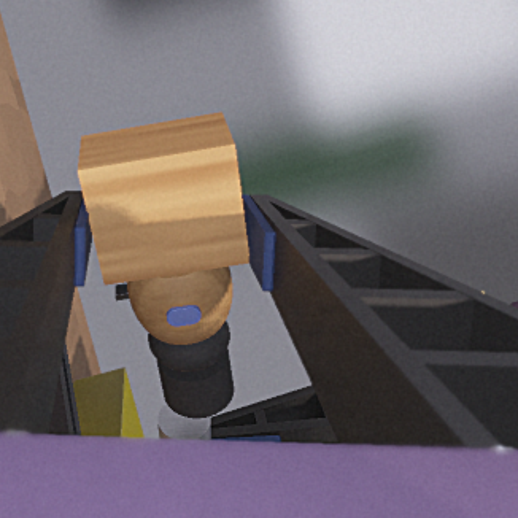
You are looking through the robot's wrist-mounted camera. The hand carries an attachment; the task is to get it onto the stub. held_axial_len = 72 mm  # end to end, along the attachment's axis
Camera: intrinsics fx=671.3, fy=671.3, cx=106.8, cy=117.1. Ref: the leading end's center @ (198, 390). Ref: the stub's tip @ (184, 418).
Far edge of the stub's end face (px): (183, 398)
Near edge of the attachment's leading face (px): (200, 419)
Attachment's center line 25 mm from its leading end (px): (184, 313)
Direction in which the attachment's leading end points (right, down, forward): [0.19, 0.91, 0.38]
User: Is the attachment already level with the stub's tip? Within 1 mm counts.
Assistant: No
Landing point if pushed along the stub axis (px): (200, 424)
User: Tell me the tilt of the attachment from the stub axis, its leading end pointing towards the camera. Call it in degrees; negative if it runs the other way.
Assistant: 0
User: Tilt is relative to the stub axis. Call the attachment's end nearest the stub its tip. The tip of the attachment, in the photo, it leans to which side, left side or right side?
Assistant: right
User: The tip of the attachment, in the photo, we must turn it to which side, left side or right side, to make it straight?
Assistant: left
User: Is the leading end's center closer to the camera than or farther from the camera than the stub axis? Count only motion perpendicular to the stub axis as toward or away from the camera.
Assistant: Closer
